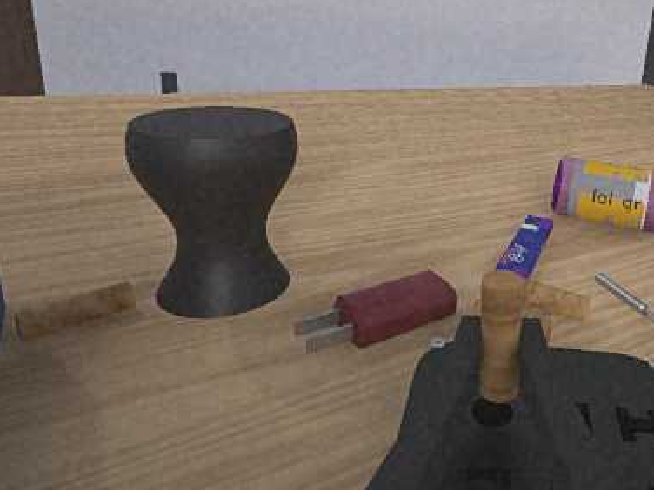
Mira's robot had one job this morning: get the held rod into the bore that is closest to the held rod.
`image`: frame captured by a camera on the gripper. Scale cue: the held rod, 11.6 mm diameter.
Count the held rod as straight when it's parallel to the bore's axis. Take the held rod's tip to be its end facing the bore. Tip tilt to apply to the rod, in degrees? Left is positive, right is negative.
+4°
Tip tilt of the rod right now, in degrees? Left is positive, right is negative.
-4°
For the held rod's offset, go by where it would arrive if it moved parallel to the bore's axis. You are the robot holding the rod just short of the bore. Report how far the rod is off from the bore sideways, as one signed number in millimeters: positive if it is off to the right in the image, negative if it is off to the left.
+1.3 mm
